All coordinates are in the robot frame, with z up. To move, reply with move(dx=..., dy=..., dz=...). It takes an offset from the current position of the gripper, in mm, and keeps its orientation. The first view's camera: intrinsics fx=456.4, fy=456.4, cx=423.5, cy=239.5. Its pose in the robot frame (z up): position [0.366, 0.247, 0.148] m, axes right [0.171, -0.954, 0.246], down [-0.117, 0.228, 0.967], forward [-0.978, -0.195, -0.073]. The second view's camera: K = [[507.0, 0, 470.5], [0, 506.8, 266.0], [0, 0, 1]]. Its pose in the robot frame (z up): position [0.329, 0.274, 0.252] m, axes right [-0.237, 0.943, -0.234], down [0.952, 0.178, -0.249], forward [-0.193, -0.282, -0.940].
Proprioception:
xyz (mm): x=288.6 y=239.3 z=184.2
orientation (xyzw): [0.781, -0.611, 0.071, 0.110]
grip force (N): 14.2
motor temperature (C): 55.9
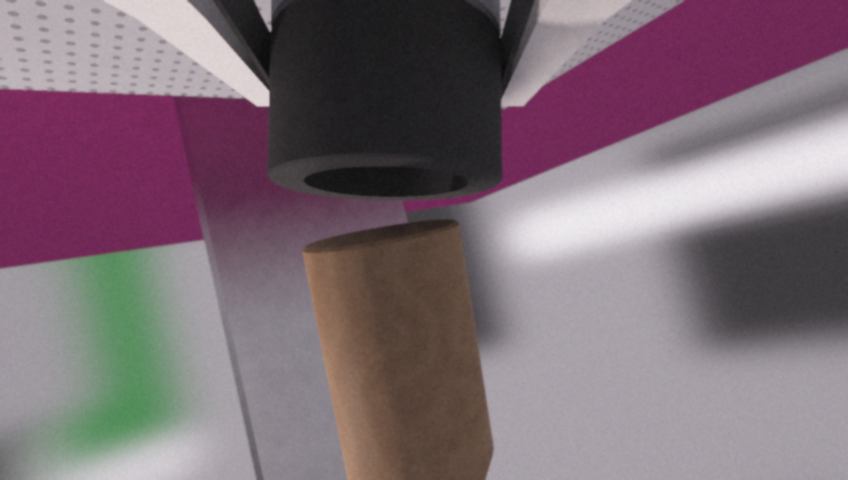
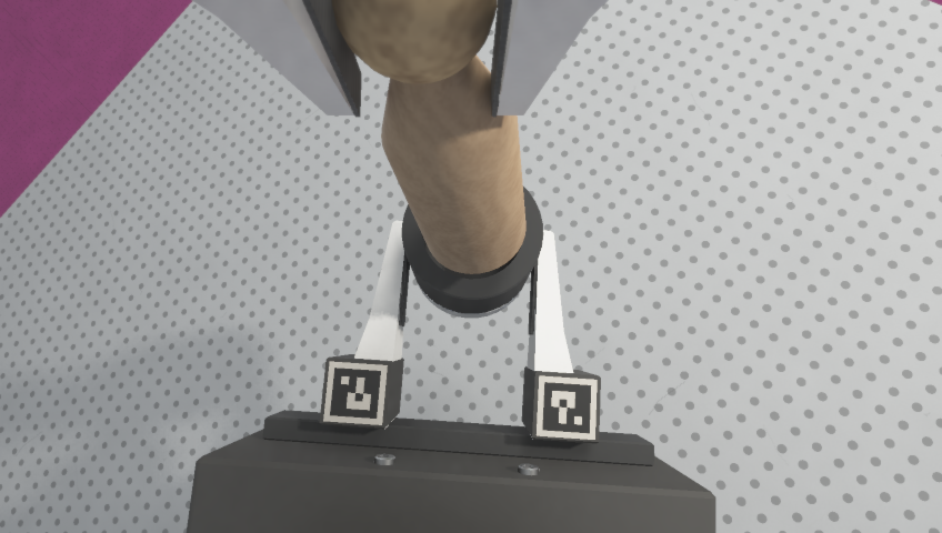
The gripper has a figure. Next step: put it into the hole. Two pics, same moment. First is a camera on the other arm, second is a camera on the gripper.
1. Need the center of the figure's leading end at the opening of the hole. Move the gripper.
move(dx=-1.9, dy=-3.0, dz=-7.6)
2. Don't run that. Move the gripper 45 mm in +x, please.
move(dx=45.0, dy=0.0, dz=0.0)
